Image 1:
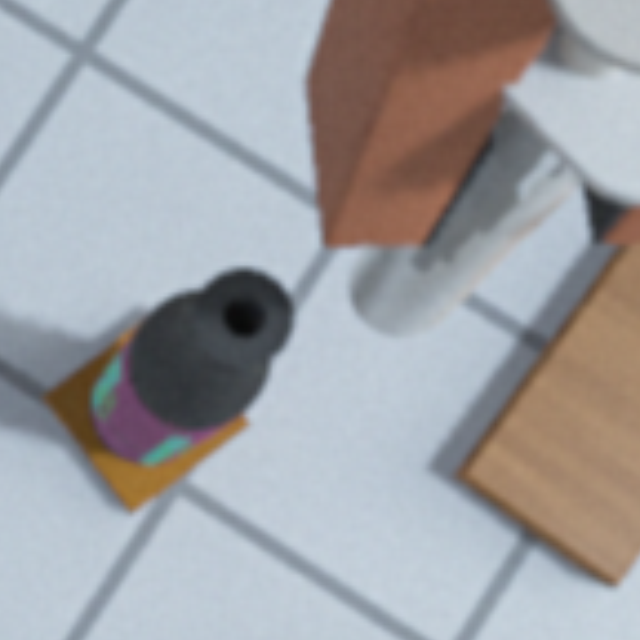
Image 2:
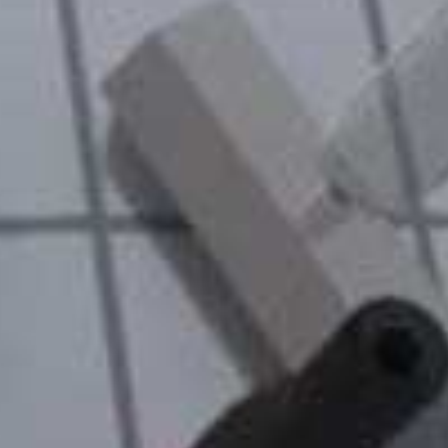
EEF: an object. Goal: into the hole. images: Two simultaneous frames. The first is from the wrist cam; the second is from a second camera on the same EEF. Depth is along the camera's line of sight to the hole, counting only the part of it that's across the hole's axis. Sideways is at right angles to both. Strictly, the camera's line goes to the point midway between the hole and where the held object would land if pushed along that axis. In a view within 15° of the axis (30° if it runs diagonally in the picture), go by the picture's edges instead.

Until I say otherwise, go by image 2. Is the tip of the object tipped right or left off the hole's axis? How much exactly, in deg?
Left, 4 degrees
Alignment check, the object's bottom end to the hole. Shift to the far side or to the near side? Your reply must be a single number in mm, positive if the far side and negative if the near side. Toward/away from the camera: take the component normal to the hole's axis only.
-2
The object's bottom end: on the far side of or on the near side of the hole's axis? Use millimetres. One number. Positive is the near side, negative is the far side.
-2
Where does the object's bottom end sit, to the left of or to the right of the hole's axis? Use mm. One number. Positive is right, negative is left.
-13
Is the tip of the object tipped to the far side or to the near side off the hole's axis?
Far side
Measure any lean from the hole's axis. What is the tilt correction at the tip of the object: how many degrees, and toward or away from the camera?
2° toward the camera
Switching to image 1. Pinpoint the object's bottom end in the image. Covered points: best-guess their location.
[378, 313]
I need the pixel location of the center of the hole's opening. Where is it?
[244, 317]
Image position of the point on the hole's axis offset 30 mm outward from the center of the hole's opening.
[297, 266]
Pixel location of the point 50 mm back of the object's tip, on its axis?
[471, 199]
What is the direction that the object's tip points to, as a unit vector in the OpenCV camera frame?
[0.10, 0.15, 0.98]
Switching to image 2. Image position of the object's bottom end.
[306, 226]
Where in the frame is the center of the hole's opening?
[398, 351]
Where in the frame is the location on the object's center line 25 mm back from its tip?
[423, 114]
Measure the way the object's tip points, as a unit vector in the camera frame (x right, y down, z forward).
[-0.26, 0.40, 0.88]
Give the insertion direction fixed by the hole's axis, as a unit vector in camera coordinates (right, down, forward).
[-0.23, 0.48, 0.85]
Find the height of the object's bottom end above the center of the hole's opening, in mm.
2 mm
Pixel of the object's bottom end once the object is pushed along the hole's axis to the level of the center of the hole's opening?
[297, 237]
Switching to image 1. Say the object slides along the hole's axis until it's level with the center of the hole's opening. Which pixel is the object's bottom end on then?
[373, 317]
